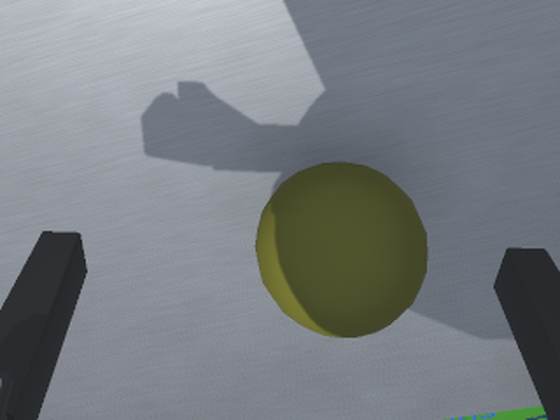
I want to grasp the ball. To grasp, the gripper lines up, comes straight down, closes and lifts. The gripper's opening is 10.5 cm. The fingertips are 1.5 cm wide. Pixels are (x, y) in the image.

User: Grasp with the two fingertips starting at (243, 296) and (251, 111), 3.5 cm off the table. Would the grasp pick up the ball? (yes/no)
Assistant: no
